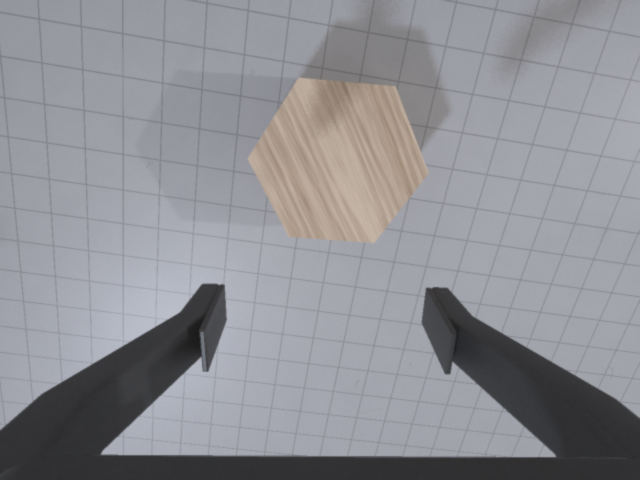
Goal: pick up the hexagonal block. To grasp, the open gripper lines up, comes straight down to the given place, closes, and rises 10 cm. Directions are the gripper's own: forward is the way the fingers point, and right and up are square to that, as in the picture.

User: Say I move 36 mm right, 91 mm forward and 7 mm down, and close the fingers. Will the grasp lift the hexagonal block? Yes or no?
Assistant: No

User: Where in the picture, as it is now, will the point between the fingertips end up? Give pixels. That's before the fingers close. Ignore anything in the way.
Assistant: (386, 234)

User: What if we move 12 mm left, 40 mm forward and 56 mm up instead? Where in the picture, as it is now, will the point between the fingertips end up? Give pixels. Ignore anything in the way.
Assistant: (293, 119)

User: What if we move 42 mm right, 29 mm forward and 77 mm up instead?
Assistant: (452, 63)

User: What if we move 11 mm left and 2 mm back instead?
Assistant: (292, 305)

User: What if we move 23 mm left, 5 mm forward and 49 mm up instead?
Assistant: (253, 150)

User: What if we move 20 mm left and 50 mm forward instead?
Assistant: (276, 248)

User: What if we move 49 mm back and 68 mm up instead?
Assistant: (346, 90)

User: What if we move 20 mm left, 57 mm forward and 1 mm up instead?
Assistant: (278, 240)

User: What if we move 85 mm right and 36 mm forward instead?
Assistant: (525, 265)
